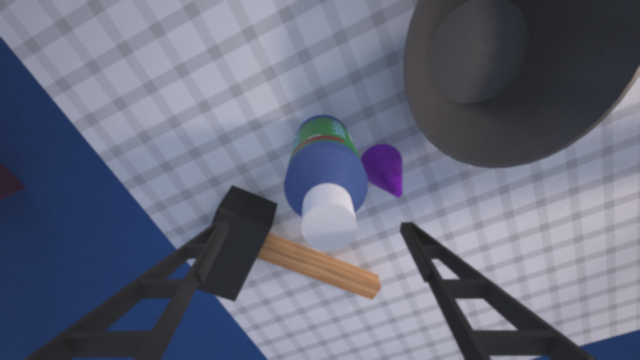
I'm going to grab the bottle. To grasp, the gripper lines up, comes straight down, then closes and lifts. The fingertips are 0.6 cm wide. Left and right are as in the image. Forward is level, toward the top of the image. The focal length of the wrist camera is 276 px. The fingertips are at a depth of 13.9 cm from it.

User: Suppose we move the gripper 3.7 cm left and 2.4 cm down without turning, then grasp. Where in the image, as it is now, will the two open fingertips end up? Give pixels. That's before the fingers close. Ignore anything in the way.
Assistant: [176, 202] and [324, 203]

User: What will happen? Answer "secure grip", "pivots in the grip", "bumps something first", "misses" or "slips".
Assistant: bumps something first

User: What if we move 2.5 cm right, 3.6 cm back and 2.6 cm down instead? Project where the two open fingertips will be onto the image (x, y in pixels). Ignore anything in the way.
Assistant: [287, 250] and [421, 251]

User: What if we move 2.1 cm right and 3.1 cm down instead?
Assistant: [279, 196] and [420, 197]

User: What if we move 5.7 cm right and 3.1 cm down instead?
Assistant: [338, 196] and [479, 197]

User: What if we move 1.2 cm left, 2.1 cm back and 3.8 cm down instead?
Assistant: [231, 221] and [362, 222]

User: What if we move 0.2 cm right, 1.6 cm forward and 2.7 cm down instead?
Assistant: [243, 176] and [394, 177]

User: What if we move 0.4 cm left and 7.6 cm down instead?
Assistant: [252, 169] and [366, 170]

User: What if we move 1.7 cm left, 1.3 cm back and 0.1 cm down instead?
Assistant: [199, 245] and [363, 246]
